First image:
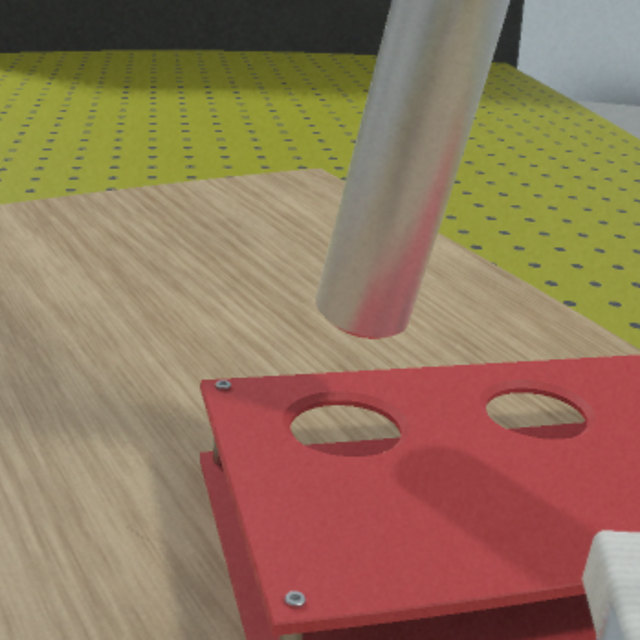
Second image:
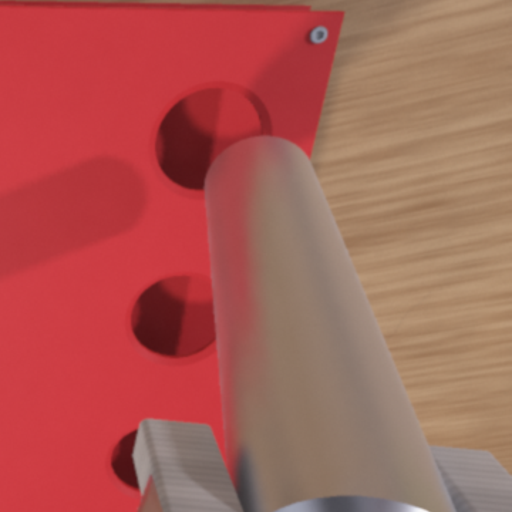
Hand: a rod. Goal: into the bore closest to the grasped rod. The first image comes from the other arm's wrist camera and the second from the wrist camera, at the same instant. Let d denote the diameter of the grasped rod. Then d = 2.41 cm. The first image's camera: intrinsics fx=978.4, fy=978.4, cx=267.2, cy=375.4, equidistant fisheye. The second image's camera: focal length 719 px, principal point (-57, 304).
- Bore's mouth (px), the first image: (346, 422)
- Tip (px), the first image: (360, 315)
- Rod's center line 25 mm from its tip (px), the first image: (386, 228)
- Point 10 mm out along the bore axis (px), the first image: (349, 388)
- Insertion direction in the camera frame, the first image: [-0.04, 0.88, 0.47]
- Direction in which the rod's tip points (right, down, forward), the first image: [-0.19, 0.79, 0.58]
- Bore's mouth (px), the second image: (209, 142)
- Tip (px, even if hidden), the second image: (257, 181)
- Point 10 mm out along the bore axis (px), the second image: (218, 151)
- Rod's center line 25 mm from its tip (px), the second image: (267, 226)
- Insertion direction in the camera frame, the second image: [0.09, -0.43, 0.90]
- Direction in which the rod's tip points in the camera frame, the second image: [0.26, -0.52, 0.81]
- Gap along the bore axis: 27.5 mm
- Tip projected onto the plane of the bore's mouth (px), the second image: (227, 153)
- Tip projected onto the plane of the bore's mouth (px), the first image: (351, 411)
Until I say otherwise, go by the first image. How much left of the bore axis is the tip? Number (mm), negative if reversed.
-1.1
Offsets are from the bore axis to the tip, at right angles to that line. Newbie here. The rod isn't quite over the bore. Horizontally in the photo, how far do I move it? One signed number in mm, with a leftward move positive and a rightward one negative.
+1.1 mm
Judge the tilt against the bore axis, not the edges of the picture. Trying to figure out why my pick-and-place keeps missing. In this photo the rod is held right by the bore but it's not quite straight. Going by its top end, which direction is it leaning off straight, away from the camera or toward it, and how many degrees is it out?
Toward the camera, 7°
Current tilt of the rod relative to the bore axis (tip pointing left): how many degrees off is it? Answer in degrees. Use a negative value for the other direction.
10
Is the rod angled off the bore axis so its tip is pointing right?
No
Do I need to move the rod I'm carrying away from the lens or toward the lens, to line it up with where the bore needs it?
I need to move it toward the lens.
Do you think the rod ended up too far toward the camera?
No
